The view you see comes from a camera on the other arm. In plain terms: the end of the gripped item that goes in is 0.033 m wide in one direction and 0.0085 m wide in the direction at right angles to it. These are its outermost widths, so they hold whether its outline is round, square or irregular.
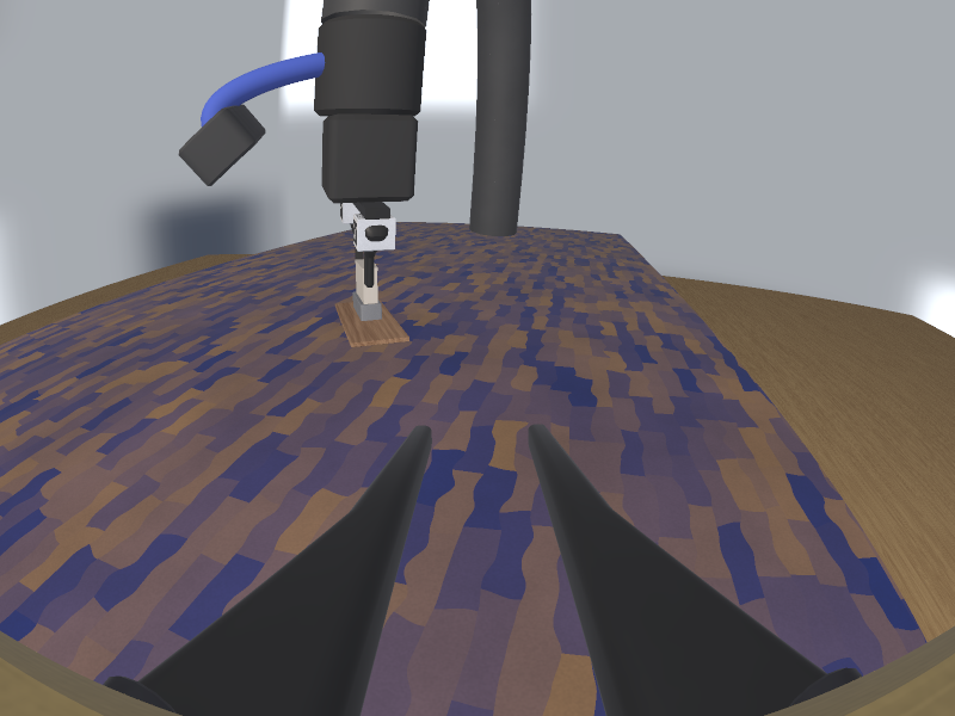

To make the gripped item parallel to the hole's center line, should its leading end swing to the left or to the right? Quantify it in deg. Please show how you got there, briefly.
Leading end at (366, 297)
10 mm back along its center line: (366, 282)
If it were straight, that would be at (366, 282)
The difference has a component of 0.1 px to the right
At about 1.6 px/mm, that's 0.1 / 1.6 = 0.1 mm
Its tail end leans asin(0.1 / 10) = 1° that way, so its leading end points to the left
So: 1° right
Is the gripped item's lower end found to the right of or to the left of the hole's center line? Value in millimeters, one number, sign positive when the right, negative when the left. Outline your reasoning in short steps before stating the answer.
Leading end at (366, 297), hole at (366, 297)
Gap along the axis ≈ 0.2 mm
Pushed straight in, it lands at (366, 298)
Its miss has a component of 0.3 px to the right
Scale that way ≈ 1.58 px/mm
Offset = 0.3 / 1.58 = 0.2 mm
So: +0.2
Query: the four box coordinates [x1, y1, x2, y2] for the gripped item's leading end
[356, 291, 377, 304]
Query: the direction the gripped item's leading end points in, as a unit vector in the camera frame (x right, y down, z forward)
[-0.03, 0.93, 0.36]
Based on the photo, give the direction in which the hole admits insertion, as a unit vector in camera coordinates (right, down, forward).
[-0.03, 0.93, 0.36]
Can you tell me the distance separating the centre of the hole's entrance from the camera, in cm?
29.8 cm
